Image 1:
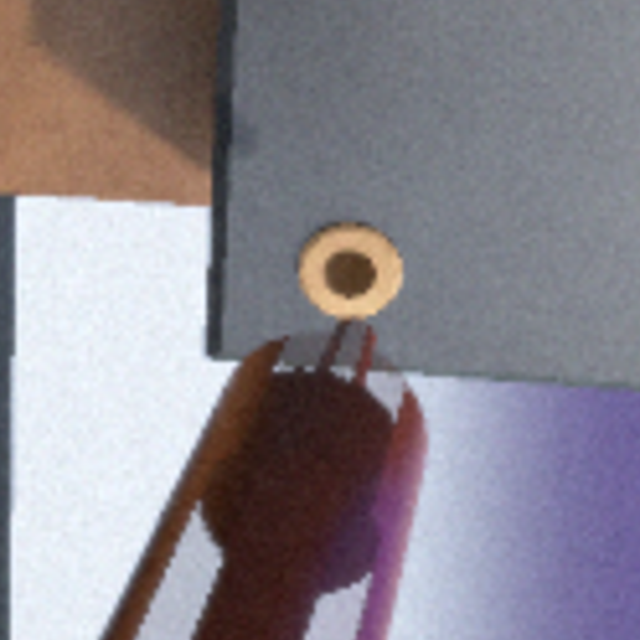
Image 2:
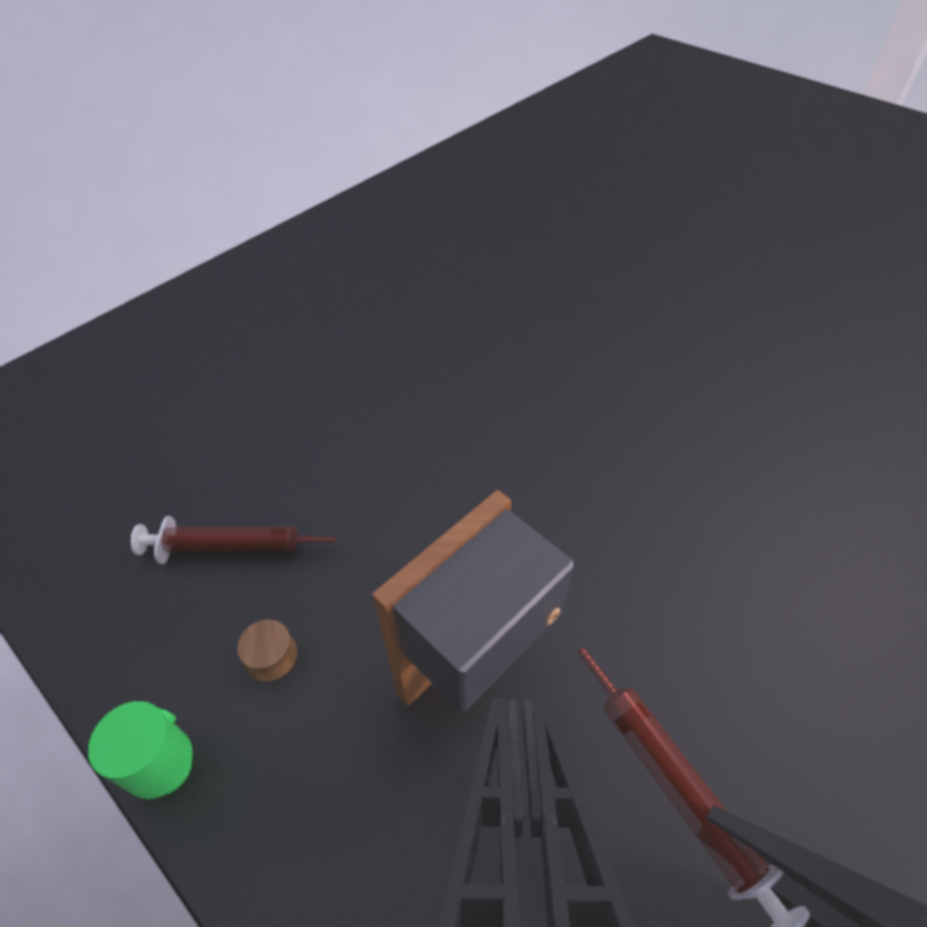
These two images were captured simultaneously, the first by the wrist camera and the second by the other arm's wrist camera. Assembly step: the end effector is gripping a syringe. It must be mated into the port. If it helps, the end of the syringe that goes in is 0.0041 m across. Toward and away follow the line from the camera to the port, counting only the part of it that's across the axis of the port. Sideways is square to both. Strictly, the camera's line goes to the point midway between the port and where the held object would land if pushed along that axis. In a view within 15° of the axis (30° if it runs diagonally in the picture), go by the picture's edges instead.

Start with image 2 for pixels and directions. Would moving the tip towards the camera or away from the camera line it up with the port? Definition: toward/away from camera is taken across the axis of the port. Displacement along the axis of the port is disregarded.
Away
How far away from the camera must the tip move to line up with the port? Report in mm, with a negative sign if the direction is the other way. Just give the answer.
1
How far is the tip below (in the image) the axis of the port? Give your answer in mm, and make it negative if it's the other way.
3
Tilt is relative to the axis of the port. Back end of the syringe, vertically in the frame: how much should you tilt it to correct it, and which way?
13°, up
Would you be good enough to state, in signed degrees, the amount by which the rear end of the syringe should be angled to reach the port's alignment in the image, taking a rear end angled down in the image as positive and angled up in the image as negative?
-13°
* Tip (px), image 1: (354, 337)
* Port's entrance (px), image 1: (349, 274)
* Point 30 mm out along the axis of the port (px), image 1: (356, 464)
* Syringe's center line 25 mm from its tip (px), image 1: (317, 442)
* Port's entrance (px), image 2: (553, 617)
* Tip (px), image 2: (580, 649)
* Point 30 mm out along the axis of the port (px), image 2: (610, 665)
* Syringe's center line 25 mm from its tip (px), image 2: (619, 702)
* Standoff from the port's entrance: 17 mm
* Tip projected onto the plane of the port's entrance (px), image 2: (548, 622)
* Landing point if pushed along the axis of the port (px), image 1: (350, 237)
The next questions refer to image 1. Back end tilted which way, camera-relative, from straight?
Toward the camera.
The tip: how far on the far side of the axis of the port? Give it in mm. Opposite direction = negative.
-3
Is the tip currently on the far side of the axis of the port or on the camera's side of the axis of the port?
Camera's side
